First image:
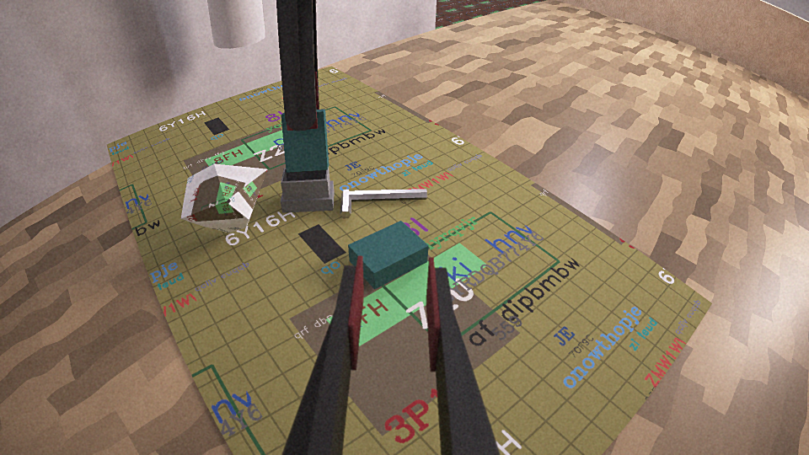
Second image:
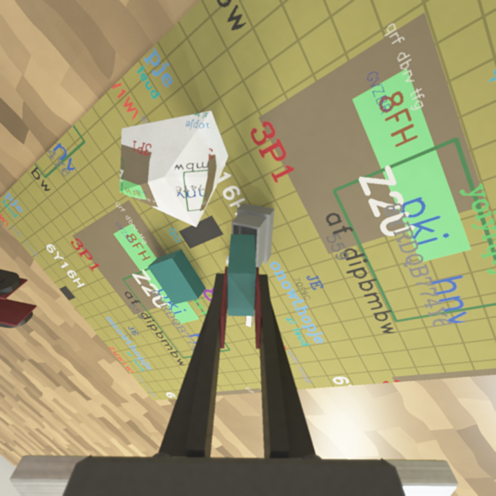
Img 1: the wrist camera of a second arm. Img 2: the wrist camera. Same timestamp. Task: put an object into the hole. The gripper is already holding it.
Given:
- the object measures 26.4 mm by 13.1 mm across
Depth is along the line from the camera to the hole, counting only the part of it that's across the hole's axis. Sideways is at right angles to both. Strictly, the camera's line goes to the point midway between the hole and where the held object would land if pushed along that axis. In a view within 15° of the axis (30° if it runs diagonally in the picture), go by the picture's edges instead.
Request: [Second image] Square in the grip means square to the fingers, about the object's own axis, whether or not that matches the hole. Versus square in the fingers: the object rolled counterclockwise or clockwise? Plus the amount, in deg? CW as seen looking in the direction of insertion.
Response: 0 degrees
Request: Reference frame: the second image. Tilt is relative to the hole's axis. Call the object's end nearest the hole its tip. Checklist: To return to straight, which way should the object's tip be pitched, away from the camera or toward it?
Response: The tip should be pitched 11° toward the camera.
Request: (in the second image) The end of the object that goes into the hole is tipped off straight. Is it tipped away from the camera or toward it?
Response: away
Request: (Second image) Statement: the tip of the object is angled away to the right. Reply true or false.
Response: false
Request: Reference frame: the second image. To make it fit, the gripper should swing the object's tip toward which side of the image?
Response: Right
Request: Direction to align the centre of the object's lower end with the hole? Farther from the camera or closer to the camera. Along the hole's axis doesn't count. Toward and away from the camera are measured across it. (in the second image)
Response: Closer
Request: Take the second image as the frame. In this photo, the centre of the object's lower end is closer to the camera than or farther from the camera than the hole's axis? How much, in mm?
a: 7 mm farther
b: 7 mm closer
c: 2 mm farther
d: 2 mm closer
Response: c
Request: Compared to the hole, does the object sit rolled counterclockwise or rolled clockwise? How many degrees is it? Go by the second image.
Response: 0 degrees
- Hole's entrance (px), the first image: (304, 173)
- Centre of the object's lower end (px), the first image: (308, 168)
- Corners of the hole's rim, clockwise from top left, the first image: (285, 168), (326, 166), (325, 179), (282, 181)
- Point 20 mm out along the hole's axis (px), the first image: (301, 147)
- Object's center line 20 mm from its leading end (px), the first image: (305, 138)
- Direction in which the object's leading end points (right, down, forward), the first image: [0.03, 0.93, 0.37]
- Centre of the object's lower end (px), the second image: (242, 254)
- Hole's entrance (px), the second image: (244, 247)
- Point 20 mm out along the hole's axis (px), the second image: (231, 266)
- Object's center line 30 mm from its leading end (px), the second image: (241, 286)
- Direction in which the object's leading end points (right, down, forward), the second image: [0.00, -0.51, 0.86]
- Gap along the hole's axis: 4 mm
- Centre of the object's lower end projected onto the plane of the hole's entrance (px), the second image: (244, 251)
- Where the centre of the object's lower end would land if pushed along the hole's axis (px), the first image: (308, 173)
